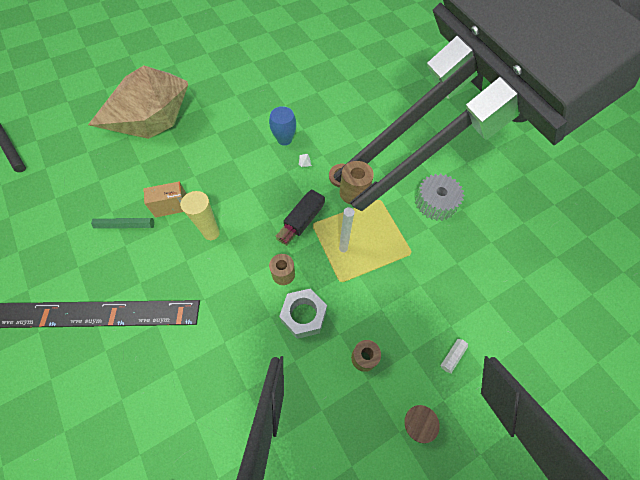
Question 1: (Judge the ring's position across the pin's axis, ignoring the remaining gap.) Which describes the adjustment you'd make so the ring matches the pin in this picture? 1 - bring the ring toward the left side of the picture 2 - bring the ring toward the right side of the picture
1
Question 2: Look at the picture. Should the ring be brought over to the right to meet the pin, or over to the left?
left
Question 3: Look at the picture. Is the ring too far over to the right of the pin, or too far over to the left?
right
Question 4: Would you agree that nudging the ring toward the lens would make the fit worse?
No
